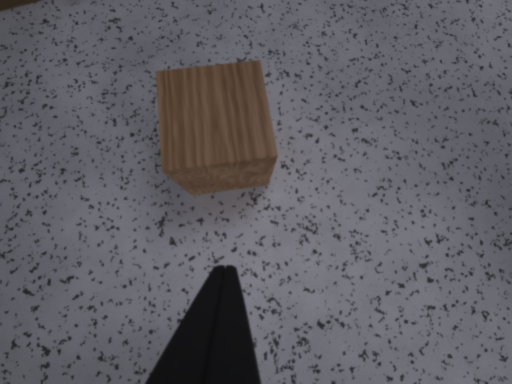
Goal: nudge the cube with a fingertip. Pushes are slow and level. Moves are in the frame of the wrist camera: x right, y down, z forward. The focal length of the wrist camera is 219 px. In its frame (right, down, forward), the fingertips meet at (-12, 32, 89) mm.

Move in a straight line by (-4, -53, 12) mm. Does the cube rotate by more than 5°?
No

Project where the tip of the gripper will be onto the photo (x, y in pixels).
(219, 146)

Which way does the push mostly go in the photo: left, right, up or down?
up

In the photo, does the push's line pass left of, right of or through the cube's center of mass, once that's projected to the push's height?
Through it
